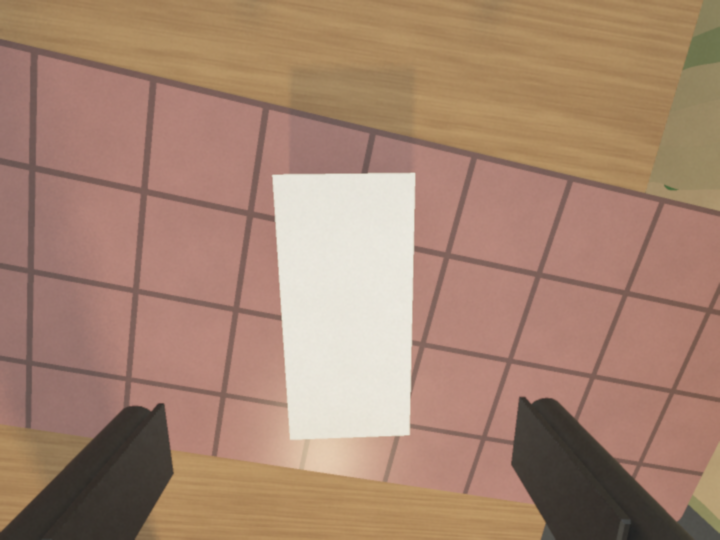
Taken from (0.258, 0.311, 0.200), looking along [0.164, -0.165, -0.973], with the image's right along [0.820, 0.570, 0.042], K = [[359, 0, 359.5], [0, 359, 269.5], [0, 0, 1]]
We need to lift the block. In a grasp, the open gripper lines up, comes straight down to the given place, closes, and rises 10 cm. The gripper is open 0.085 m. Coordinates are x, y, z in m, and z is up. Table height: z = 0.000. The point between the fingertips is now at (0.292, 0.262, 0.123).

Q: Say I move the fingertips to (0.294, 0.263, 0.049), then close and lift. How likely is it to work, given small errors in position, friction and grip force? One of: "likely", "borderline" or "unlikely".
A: unlikely
